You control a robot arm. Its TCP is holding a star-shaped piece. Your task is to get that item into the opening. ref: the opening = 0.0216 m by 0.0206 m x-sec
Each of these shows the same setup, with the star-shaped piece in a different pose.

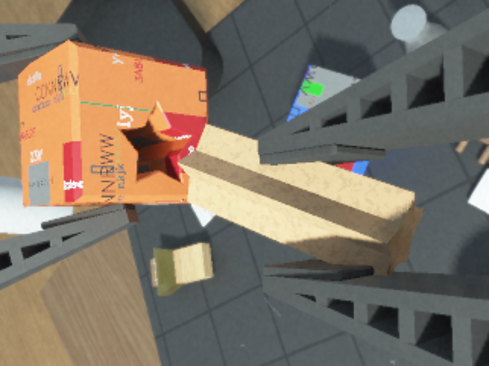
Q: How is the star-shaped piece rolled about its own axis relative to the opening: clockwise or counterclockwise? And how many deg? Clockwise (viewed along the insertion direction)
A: counterclockwise, 17°
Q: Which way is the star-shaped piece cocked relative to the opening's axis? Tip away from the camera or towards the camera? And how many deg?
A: towards, 11°
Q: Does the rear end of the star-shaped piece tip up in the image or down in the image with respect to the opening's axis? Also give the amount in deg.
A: down, 24°
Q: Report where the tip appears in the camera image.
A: (204, 164)

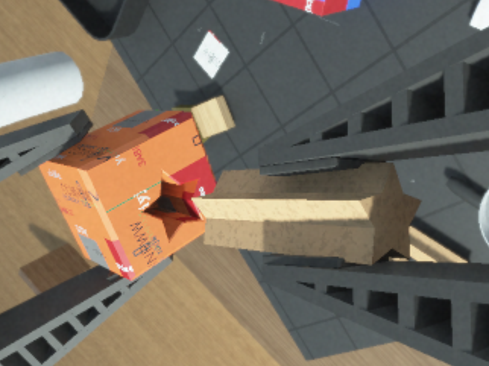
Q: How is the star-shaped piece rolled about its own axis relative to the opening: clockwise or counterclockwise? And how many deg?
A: clockwise, 28°
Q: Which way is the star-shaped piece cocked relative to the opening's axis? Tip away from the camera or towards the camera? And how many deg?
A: away, 2°
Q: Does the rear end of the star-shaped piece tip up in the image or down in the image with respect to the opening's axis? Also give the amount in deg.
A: up, 7°
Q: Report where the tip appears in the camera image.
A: (223, 210)

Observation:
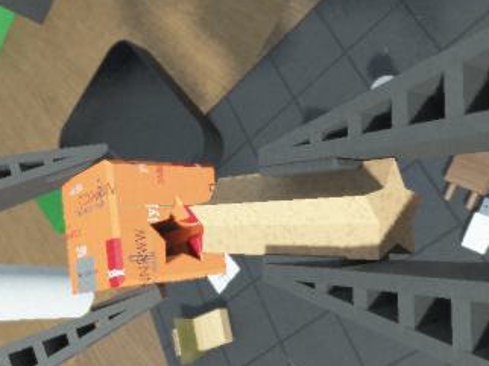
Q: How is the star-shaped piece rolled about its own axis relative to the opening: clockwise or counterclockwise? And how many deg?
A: 0°
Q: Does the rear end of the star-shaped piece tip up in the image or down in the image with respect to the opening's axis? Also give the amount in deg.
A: down, 9°
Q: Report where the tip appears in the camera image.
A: (220, 218)

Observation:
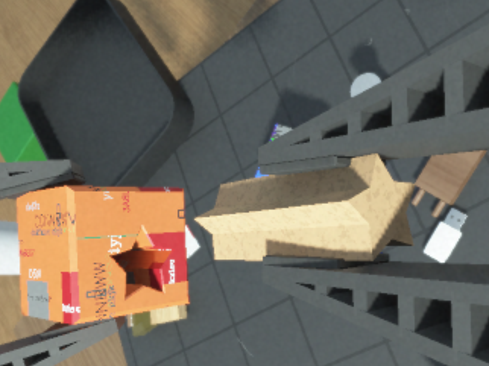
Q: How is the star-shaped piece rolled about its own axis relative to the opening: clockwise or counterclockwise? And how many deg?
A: counterclockwise, 9°
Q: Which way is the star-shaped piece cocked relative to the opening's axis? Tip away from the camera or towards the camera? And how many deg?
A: away, 9°
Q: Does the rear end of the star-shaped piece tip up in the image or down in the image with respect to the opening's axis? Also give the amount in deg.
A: up, 1°
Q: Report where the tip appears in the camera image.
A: (228, 223)

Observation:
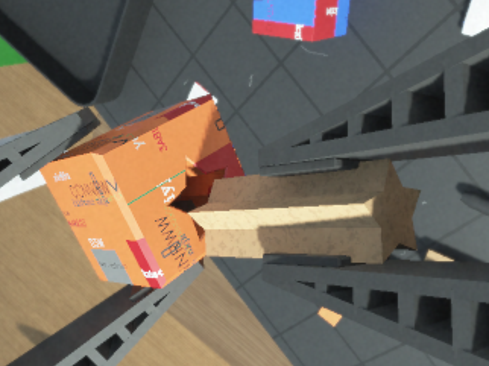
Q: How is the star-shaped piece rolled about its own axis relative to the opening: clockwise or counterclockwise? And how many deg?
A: clockwise, 20°
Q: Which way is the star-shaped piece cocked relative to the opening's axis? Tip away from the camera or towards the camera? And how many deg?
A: 0°
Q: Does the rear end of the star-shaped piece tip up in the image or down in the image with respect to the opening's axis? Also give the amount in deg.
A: 0°
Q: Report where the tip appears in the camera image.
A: (220, 219)

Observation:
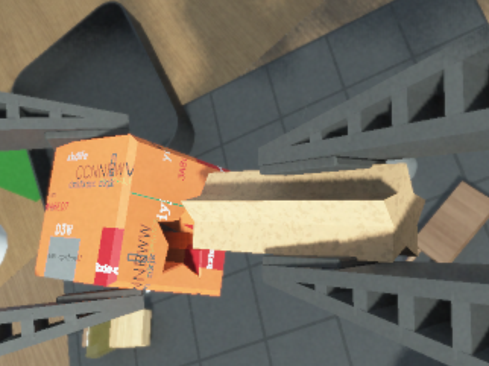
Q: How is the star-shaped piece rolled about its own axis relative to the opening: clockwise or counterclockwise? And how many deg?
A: counterclockwise, 12°
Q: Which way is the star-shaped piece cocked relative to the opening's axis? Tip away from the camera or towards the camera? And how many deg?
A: 0°
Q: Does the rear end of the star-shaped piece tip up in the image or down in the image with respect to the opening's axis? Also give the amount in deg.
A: 0°
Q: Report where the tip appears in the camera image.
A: (209, 213)

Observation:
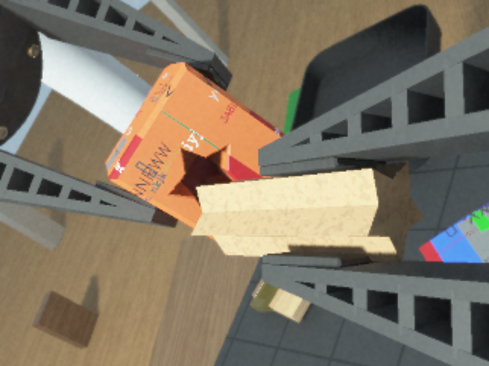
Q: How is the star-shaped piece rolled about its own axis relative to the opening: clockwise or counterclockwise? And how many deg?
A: counterclockwise, 1°
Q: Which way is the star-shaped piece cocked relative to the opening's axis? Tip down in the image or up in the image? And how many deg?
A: down, 11°
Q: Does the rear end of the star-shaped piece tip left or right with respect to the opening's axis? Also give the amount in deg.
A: right, 26°
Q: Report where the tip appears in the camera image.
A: (220, 215)

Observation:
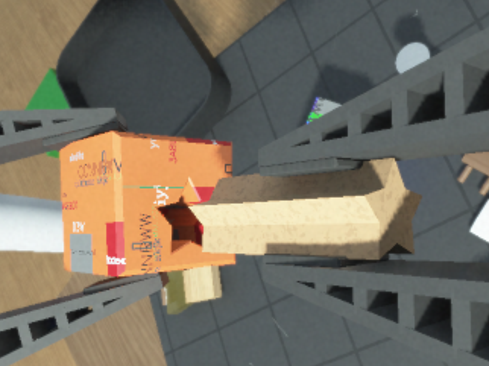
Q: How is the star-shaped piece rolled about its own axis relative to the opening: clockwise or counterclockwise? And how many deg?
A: 0°
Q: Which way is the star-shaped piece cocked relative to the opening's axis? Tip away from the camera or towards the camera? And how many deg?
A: 0°
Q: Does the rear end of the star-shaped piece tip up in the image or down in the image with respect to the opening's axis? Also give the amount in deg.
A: 0°
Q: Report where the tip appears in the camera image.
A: (220, 218)
